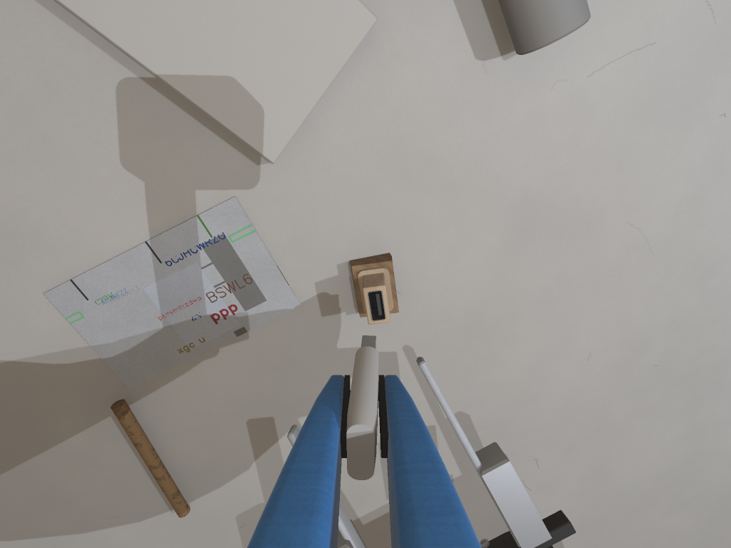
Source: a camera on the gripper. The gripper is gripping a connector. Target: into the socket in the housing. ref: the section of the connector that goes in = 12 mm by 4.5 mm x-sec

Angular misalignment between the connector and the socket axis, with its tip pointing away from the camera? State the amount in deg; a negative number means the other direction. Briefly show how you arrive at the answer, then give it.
Tip at (369, 351)
30 mm back along its center line: (364, 410)
If it were straight, that would be at (370, 413)
The difference has a component of 2.3 px nearer to the camera
At about 2.95 px/mm, that's 2.3 / 2.95 = 0.8 mm
Its rear end leans asin(0.8 / 30) = 2° that way, so its tip points further from the camera
=> 2

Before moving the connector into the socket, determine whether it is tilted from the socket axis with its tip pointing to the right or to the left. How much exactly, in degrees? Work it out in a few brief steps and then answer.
Tip at (369, 351)
30 mm back along its center line: (364, 410)
If it were straight, that would be at (370, 413)
The difference has a component of 5.8 px to the left
At about 3.73 px/mm, that's 5.8 / 3.73 = 1.6 mm
Its rear end leans asin(1.6 / 30) = 3° that way, so its tip points to the right
=> Right, 3 degrees

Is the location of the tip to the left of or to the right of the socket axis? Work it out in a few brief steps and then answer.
Tip at (369, 351), socket at (376, 305)
Gap along the axis ≈ 31.7 mm
Pushed straight in, it lands at (368, 306)
Its miss has a component of 8.4 px to the left
Scale that way ≈ 2.52 px/mm
Offset = 8.4 / 2.52 = 3.3 mm
=> Left

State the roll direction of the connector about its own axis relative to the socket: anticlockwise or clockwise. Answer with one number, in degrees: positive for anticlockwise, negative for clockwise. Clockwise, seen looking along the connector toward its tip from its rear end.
-8

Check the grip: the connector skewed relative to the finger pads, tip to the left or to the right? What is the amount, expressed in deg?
Right, 3 degrees
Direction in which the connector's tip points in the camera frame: [0.05, -0.38, 0.92]
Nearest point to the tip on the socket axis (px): (379, 350)
